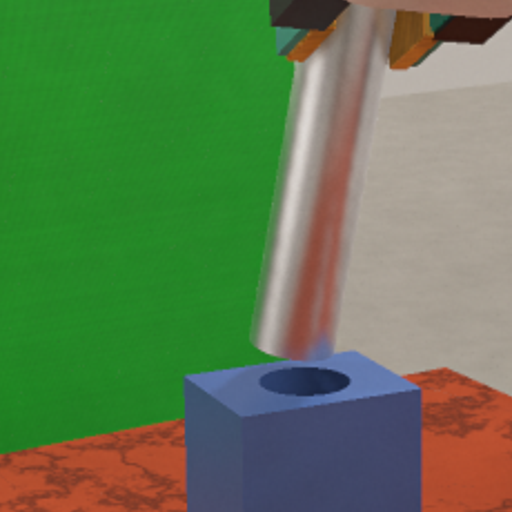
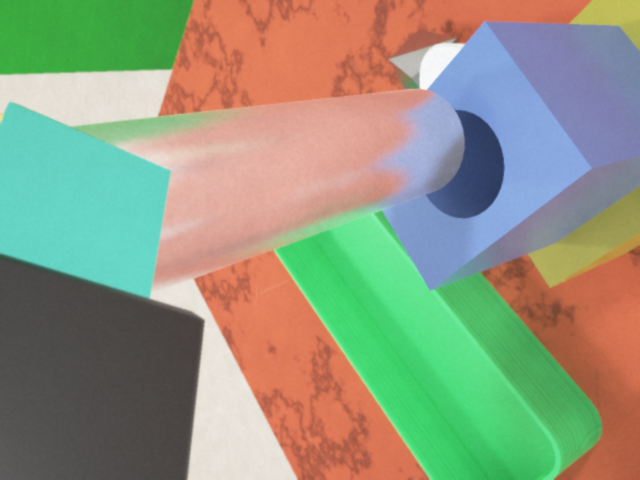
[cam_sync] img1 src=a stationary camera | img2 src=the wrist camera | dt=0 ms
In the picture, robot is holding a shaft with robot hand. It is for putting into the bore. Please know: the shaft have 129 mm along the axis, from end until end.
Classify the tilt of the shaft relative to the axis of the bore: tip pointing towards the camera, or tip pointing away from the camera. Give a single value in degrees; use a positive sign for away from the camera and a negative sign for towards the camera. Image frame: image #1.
3

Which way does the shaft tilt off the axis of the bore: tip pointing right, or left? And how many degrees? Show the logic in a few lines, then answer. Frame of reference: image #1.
Tip at [291, 344]
50 mm back along its center line: [317, 201]
If it were straight, that would be at [290, 196]
The difference has a component of 27.0 px right
At about 3.1 px/mm, that's 27.0 / 3.1 = 8.7 mm
Its rear end leans asin(8.7 / 50) = 10° that way, so its tip points left
Final answer: Left, 10°

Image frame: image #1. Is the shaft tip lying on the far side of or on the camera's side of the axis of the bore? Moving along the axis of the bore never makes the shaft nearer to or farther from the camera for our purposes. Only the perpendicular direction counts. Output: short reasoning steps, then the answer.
Image #1: tip at [291, 344], bore at [304, 381]
Image #2: tip at [416, 142], bore at [457, 165]
Let g be the gap along the axis, d the offset away from image #1's camera, and s the offset to the right in image #1
s ≈ -4.1 mm
In image #1 it looks 12.1 mm out along the axis: 0.95 g + 0.31 d = 12.1
In image #2 it looks -8.2 mm across the axis (down is positive): -1.0 d - 0.03 s = -8.2
Solving: g = 10.0 mm, d = 8.3 mm
Final answer: Far side

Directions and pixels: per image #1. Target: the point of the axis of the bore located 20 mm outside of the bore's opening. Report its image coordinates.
[304, 322]

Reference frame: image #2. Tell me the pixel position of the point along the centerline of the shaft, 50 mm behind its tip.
[294, 170]

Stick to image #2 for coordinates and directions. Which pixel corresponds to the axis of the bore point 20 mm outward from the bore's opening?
[408, 174]

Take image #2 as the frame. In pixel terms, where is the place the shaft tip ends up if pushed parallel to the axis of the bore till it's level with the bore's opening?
[440, 138]

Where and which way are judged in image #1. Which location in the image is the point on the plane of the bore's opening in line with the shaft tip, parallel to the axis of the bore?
[292, 373]
